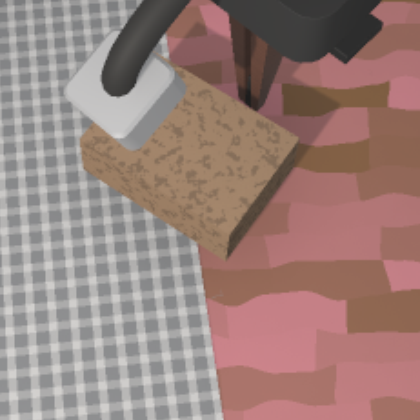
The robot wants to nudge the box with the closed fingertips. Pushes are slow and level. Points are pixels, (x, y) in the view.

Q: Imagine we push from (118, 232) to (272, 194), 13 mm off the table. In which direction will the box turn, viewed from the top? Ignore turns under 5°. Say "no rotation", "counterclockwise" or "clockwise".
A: counterclockwise
